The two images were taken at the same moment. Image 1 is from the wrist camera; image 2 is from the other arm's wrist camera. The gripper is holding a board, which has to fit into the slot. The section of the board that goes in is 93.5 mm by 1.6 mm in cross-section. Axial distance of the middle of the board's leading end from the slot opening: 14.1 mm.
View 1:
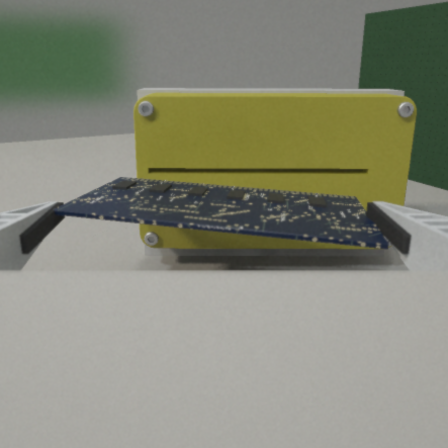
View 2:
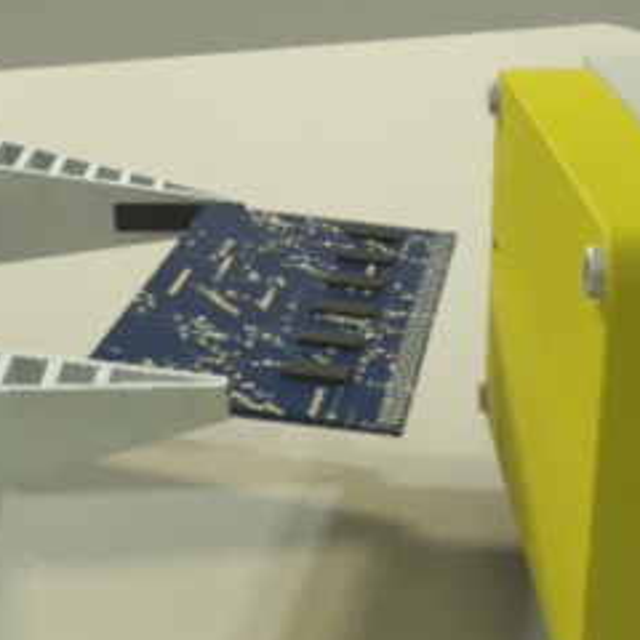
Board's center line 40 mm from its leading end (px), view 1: (214, 217)
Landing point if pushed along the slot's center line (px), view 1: (231, 178)
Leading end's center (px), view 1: (232, 188)
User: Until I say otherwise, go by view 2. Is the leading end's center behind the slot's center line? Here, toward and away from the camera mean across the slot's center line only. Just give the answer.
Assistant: Yes
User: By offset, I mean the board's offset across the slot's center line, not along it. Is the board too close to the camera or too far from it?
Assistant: Too far
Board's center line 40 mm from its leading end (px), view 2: (201, 292)
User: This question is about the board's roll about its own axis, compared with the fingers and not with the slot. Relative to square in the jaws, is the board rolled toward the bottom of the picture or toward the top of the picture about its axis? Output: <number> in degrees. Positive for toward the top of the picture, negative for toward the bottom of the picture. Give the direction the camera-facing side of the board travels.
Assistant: -3
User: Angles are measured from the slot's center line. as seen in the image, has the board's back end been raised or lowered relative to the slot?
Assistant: it's been raised.
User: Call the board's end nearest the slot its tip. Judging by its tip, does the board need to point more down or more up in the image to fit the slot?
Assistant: up
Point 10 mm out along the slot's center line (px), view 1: (260, 177)
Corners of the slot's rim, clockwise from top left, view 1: (151, 168), (364, 168), (364, 174), (152, 173)
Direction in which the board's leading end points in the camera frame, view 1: [0.17, -0.19, 0.97]
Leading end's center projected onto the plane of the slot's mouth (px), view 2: (516, 319)
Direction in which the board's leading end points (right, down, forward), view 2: [0.99, 0.12, -0.03]
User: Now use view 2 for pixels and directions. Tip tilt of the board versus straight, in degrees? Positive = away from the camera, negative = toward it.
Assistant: -8°
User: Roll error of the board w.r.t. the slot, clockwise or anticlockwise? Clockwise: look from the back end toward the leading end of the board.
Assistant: Clockwise
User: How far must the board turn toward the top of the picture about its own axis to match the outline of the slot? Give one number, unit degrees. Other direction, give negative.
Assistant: +2
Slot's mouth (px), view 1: (258, 171)
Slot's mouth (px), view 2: (526, 323)
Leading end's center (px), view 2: (434, 320)
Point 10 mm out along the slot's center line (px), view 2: (465, 323)
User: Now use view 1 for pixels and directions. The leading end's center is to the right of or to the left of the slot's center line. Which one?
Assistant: Left
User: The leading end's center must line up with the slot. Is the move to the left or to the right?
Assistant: Right
